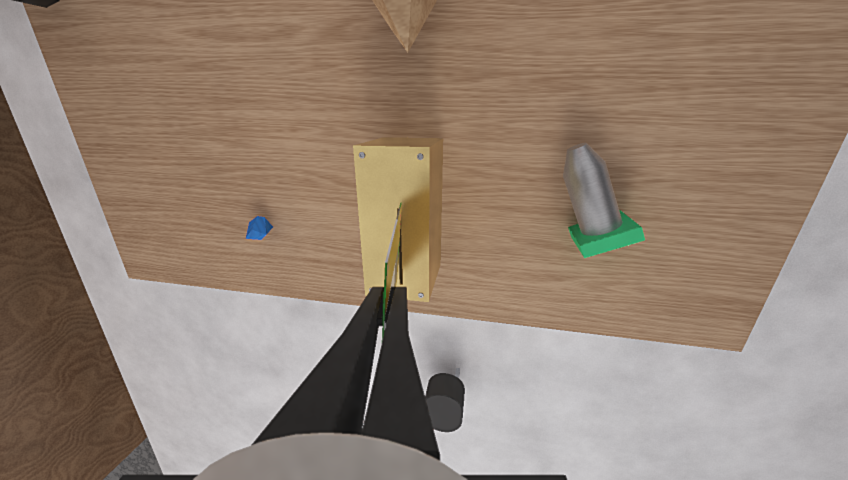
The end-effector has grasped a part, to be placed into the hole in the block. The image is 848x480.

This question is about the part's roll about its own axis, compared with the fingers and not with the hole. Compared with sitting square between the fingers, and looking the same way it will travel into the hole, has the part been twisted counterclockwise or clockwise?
clockwise

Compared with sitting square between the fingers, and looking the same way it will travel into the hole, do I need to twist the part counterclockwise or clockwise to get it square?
counterclockwise

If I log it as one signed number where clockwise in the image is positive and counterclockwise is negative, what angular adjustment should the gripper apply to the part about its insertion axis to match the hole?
-4.7°

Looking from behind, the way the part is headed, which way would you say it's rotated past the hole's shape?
Clockwise.

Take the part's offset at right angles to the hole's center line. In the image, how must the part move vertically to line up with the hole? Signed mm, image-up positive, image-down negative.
-5 mm

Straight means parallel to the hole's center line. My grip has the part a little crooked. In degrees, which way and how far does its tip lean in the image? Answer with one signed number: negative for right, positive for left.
10.7°
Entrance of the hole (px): x=400, y=248
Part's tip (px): x=398, y=242
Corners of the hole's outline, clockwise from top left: x=397, y=209, x=400, y=210, x=402, y=283, x=400, y=283
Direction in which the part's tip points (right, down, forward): [0.00, -0.37, 0.93]
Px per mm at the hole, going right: 1.5
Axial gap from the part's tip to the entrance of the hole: 2 mm
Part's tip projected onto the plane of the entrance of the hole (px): x=399, y=240
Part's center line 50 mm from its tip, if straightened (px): x=373, y=279
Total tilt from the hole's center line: 10.8°
